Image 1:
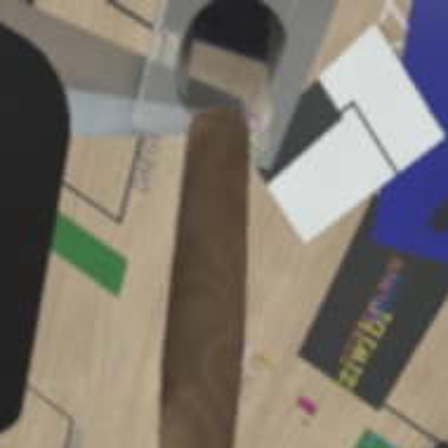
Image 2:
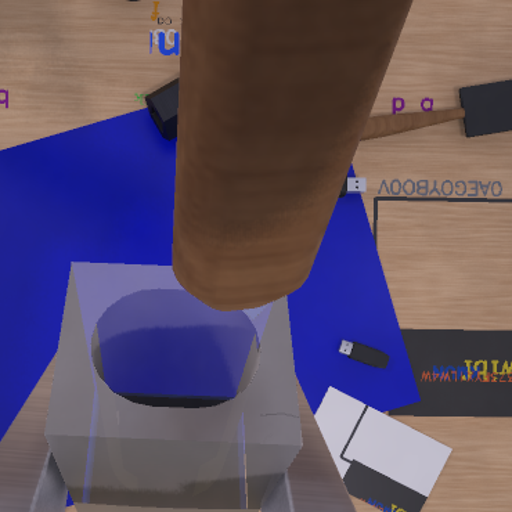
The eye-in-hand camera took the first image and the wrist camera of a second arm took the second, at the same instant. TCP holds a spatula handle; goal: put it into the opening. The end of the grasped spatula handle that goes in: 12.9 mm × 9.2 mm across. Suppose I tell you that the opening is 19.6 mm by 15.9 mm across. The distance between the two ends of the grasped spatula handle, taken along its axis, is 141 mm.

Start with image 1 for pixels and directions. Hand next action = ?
Roll the spatula handle 10.3° clockwise, as seen from its tail end. Move the spatula handle 5.4 mm toward the camera. Then guide it straight in.
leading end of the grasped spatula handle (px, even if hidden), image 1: (217, 136)
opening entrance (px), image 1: (230, 65)
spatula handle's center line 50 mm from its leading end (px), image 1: (202, 351)
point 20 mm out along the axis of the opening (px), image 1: (225, 132)
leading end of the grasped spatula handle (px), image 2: (235, 287)
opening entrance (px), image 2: (175, 344)
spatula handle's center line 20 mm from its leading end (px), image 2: (272, 108)
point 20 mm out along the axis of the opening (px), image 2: (186, 222)
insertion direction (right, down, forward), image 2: [-0.02, 0.53, 0.85]
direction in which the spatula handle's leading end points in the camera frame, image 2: [0.00, 0.54, 0.84]
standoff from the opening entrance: 10.9 mm
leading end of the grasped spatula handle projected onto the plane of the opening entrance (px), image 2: (222, 344)
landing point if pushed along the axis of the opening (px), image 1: (220, 101)
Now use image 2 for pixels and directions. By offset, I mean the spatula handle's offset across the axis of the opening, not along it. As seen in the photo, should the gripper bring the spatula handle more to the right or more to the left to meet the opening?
It should bring it more to the left.
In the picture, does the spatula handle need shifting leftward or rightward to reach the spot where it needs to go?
It needs shifting leftward.
